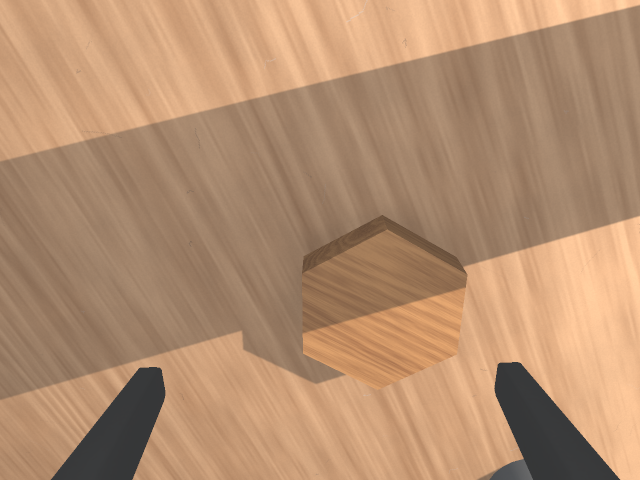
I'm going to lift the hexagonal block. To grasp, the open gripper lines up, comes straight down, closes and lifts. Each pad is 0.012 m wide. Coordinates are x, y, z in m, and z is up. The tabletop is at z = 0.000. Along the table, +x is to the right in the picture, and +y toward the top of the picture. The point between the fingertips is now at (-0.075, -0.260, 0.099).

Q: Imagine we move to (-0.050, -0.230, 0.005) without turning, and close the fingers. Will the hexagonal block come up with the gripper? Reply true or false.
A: false

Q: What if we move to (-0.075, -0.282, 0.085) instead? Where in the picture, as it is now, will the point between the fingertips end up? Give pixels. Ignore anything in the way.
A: (328, 406)

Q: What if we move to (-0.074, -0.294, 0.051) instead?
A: (329, 372)

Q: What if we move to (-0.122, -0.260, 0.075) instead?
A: (185, 331)

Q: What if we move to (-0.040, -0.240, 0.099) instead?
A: (459, 317)

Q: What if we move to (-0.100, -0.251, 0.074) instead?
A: (249, 307)

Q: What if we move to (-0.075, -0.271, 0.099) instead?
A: (327, 410)

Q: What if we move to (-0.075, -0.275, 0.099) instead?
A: (328, 422)
